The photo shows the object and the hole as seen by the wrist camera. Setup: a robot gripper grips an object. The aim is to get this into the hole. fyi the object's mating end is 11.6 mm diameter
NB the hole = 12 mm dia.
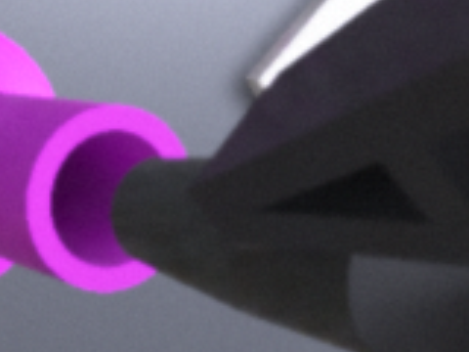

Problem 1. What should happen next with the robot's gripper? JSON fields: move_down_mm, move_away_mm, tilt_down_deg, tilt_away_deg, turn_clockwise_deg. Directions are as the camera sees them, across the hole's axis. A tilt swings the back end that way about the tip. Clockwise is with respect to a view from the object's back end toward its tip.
{"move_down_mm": -0.1, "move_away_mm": 0.0, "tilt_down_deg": 0, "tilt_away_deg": 0, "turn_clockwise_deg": 0}
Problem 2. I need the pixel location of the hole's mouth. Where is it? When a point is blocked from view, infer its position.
(111, 199)
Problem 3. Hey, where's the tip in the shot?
(158, 211)
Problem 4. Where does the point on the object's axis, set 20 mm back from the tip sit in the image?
(317, 247)
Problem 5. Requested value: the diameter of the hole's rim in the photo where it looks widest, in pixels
140
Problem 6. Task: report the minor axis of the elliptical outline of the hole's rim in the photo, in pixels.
121
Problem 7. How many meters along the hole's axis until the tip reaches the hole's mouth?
0.007 m
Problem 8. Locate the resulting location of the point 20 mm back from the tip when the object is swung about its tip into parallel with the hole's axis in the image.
(318, 248)
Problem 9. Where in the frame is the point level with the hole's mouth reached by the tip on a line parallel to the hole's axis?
(111, 200)
